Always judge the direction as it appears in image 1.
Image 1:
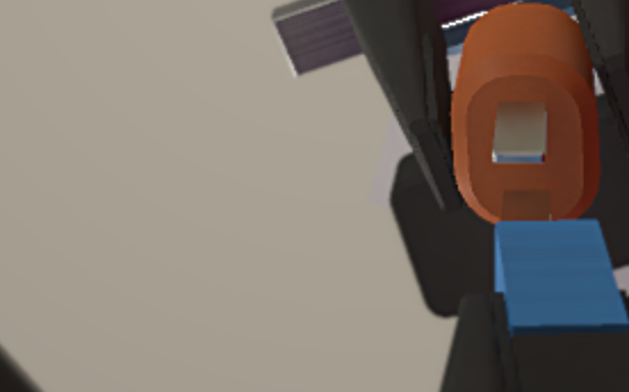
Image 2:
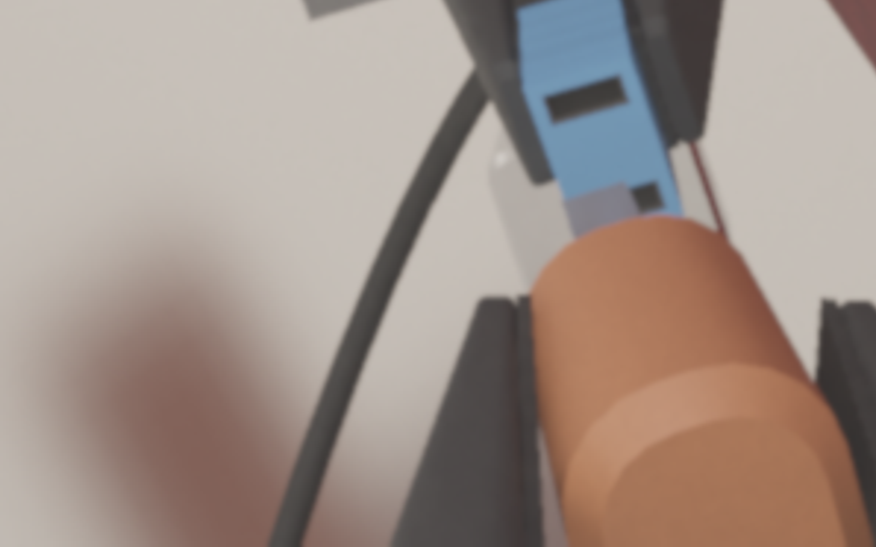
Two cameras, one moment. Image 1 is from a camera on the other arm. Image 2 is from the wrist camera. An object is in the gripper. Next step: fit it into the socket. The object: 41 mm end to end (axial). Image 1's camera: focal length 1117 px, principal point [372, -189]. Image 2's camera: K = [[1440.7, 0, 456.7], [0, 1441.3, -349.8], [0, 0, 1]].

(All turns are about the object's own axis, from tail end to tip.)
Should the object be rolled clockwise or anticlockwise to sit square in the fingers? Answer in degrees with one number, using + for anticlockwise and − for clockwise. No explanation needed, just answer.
16.3
